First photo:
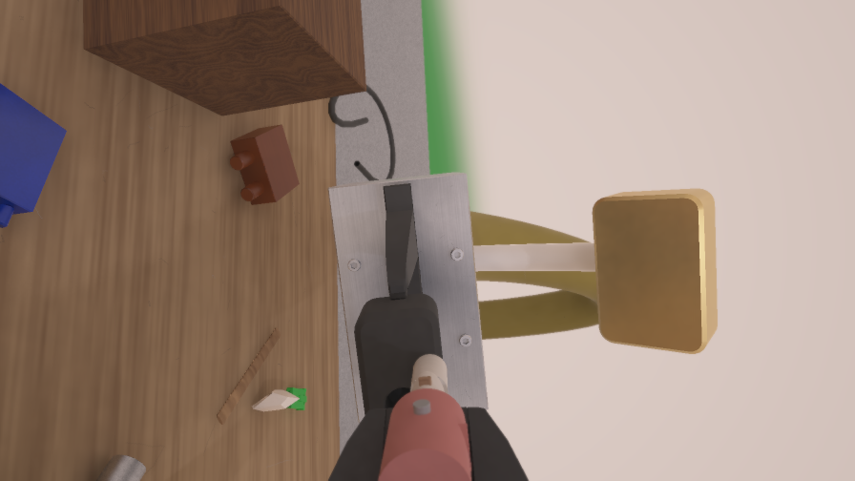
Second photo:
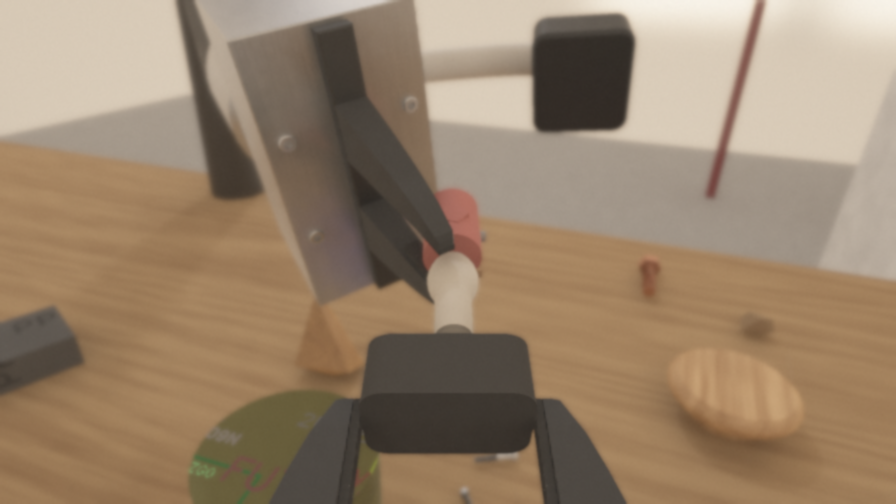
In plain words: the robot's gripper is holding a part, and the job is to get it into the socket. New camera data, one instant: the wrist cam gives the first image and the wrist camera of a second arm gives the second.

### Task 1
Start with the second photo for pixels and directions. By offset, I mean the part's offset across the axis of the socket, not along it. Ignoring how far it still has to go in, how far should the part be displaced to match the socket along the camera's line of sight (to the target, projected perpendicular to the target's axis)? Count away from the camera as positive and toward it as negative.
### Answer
+8 mm

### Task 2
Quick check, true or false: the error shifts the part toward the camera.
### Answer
True
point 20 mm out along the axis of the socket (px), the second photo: (416, 296)
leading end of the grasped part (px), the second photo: (453, 337)
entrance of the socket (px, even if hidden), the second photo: (412, 361)
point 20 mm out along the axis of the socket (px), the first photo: (400, 450)
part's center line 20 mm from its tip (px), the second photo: (452, 275)
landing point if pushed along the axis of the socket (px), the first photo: (430, 369)
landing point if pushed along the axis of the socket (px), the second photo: (453, 338)
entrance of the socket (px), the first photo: (403, 406)
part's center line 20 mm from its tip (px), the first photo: (428, 408)
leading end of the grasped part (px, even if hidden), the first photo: (430, 369)

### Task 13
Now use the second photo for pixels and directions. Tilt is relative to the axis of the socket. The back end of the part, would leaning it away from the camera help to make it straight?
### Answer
No

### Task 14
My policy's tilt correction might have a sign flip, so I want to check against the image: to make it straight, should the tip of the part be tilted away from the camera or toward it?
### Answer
The tip should be tilted away from the camera.

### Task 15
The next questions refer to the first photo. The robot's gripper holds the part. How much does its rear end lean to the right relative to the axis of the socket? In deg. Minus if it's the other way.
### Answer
-2
